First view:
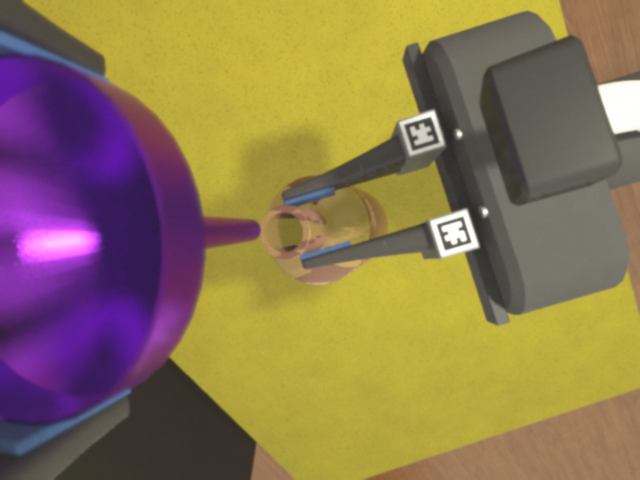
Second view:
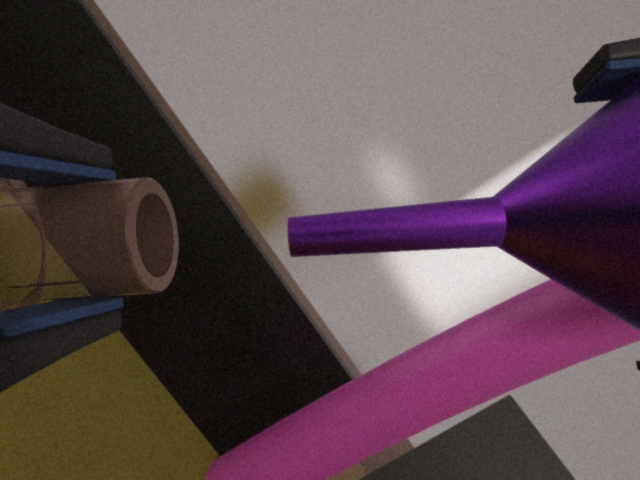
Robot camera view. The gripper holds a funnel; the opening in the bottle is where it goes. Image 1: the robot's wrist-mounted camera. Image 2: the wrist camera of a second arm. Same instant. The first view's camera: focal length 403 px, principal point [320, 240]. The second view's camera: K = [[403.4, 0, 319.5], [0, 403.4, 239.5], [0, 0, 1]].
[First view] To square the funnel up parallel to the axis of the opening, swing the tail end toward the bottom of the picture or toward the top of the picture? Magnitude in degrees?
0 degrees

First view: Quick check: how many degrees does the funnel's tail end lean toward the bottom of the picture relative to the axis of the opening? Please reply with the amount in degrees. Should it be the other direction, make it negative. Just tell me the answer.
0

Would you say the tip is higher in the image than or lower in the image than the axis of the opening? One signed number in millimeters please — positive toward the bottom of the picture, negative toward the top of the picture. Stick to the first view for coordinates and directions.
-1.8

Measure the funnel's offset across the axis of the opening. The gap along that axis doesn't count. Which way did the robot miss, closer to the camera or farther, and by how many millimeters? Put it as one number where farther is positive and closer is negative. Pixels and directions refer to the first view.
+2.9 mm

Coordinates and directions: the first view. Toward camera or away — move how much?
2.9 mm toward the camera.
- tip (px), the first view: [250, 230]
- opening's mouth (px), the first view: [284, 232]
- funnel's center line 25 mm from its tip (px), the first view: [215, 232]
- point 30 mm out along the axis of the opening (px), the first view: [254, 234]
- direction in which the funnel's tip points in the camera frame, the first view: [0.28, -0.05, 0.96]
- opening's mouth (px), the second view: [156, 235]
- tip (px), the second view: [289, 237]
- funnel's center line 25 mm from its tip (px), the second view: [409, 228]
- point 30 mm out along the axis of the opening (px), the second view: [301, 224]
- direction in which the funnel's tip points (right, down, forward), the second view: [-1.00, 0.08, 0.03]
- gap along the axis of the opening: 27.2 mm
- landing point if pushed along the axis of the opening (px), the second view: [162, 246]
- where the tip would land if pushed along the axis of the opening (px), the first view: [277, 228]

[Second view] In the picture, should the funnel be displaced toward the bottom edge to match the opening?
No

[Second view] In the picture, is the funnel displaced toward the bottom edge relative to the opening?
Yes
